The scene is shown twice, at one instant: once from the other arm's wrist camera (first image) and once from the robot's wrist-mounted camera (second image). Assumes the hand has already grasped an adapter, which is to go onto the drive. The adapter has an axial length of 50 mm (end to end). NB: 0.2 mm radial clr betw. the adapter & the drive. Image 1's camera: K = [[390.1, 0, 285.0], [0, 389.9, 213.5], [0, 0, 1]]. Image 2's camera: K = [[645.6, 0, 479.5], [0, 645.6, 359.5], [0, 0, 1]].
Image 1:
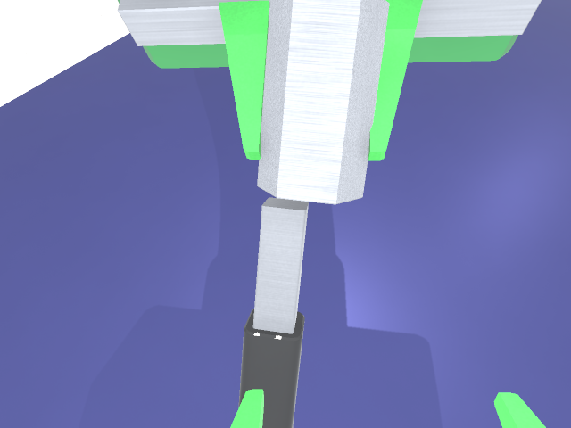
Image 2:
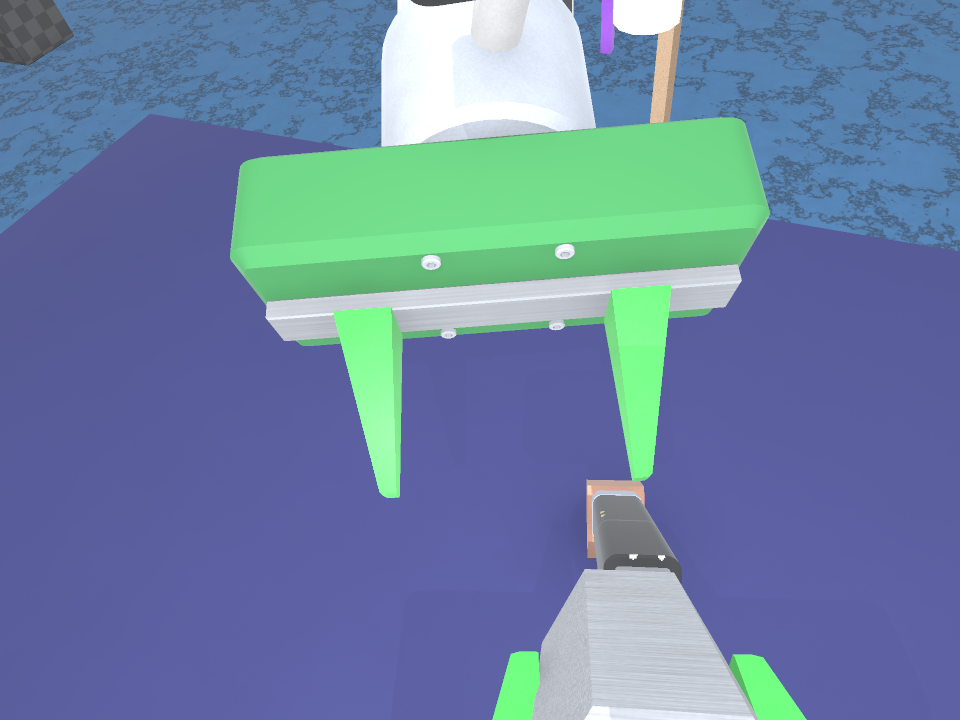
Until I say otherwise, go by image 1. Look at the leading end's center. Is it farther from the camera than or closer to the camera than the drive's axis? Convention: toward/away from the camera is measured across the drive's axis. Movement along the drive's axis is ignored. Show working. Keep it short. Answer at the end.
Image 1: leading end at [309, 192], drive at [286, 203]
Image 2: leading end at [629, 647], drive at [665, 662]
Let g be the gap along the axis, d the offset away from image 1's camera, and s the offset to the right in image 1
s ≈ 6.3 mm
In image 1 it looks 3.7 mm out along the axis: 0.98 g + 0.22 d - 0.01 s = 3.7
In image 2 it looks -3.7 mm out along the axis: 0.39 g + 0.89 d - 0.22 s = -3.7
Solving: g = 4.9 mm, d = -4.7 mm
Final answer: closer
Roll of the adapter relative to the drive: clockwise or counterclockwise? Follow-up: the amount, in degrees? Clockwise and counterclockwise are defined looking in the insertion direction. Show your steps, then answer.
Across its leading end, its midline runs from [260, 187] to [359, 197]
Matched to the drive, that would run from [260, 187] to [359, 197]
So it's rolled about 0°
Final answer: 0°
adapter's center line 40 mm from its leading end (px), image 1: [324, 40]
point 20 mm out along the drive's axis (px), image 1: [292, 135]
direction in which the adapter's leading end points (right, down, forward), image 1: [-0.09, 0.97, 0.24]
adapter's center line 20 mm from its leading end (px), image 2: [641, 702]
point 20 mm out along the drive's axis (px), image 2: [684, 719]
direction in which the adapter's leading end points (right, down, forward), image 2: [0.14, 0.05, 0.99]
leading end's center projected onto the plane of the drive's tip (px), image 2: [627, 636]
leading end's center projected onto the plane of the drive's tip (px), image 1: [307, 209]
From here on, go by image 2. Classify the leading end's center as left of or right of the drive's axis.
left
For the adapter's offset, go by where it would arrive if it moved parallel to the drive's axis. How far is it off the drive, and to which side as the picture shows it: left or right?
5.3 mm to the left
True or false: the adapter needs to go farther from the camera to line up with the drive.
True
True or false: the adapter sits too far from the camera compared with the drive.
False
